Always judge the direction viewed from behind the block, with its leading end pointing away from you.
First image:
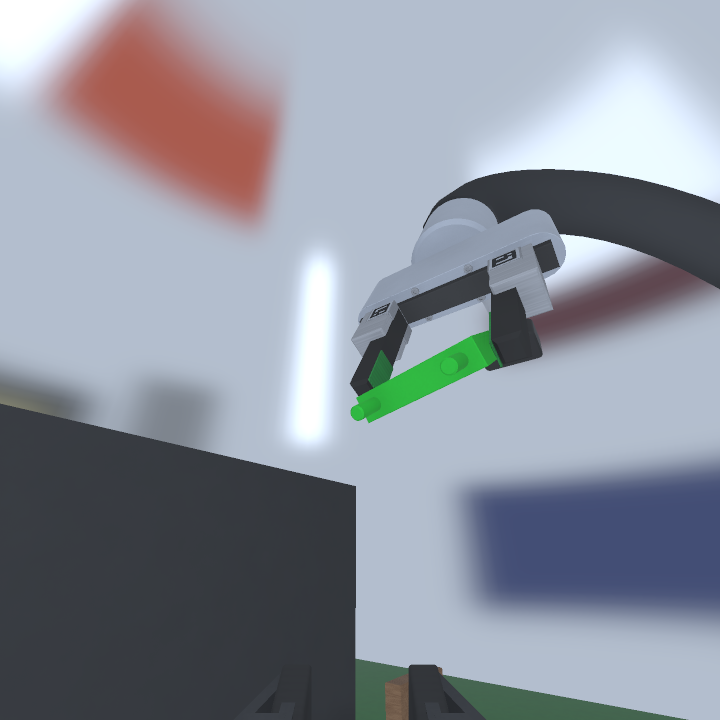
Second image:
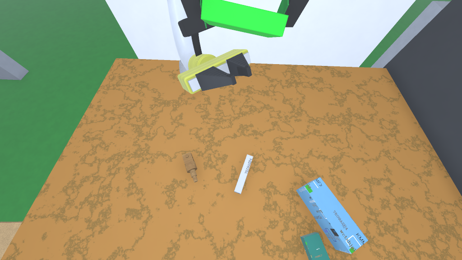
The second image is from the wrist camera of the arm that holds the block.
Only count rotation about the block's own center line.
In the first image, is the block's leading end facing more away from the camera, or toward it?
Toward

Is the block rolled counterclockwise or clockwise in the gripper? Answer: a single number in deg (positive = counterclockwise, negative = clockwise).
-10.4

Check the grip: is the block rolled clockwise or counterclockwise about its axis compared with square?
Clockwise
